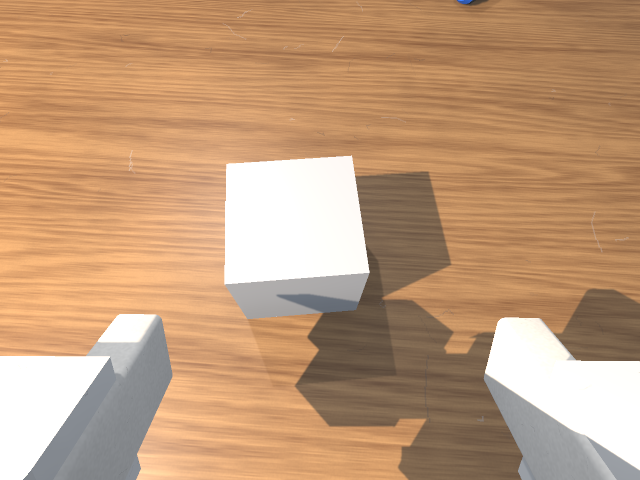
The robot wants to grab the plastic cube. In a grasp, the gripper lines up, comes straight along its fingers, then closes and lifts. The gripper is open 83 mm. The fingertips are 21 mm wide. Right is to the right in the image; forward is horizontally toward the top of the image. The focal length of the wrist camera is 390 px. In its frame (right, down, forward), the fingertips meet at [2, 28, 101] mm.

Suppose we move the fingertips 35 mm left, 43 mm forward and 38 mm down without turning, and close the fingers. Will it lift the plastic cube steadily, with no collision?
No
